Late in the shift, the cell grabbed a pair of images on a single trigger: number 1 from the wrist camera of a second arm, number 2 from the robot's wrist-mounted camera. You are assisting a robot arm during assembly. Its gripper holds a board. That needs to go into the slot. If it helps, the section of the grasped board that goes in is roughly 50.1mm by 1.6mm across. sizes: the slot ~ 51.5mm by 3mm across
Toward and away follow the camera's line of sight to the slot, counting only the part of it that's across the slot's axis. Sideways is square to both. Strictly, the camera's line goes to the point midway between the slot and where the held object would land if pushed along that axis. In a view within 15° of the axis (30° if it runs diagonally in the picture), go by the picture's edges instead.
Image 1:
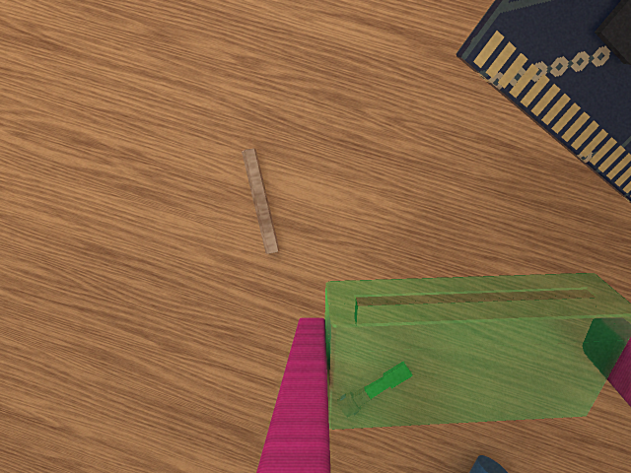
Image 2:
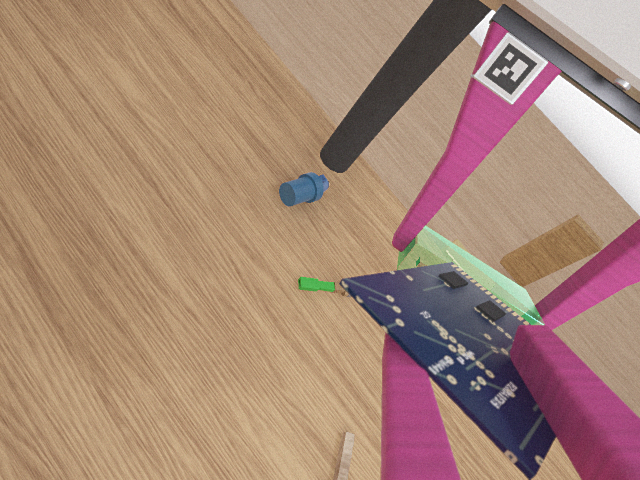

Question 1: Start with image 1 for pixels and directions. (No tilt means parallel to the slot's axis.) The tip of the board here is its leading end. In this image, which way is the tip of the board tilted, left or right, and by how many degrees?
Left, 25 degrees

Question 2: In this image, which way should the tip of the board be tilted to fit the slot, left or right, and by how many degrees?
Right, 25 degrees

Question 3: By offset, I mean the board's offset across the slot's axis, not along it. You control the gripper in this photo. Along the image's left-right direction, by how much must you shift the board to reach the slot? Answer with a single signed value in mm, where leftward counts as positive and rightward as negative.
+10.1 mm

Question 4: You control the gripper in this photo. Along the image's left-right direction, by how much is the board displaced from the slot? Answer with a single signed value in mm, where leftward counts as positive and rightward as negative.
-10.1 mm

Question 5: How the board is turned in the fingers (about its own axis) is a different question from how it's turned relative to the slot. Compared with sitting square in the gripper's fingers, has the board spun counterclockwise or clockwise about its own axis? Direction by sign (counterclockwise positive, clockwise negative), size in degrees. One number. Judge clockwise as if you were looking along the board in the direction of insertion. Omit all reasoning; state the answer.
-34

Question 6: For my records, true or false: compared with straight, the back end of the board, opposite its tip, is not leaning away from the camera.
False

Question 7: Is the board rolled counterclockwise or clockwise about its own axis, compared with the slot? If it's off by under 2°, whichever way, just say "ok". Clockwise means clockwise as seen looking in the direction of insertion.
counterclockwise

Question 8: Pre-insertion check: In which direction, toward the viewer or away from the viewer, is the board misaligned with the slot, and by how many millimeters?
Toward the viewer, 12.4 mm

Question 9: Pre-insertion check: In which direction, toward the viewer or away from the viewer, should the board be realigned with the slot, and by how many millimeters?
Away from the viewer, 12.4 mm
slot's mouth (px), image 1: (476,296)
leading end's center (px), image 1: (588,166)
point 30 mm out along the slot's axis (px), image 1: (512,161)
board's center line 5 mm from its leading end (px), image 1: (619,134)
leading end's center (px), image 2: (512,312)
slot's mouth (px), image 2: (470,298)
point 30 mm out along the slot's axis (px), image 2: (480,339)
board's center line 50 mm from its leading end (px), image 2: (447,348)
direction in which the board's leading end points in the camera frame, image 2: [0.66, -0.02, 0.75]
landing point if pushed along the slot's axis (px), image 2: (493,268)
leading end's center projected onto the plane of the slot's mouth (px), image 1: (519,352)

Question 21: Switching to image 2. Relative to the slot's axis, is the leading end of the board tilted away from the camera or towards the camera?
away

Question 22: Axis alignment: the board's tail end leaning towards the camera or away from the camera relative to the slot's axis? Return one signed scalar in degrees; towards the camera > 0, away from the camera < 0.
27
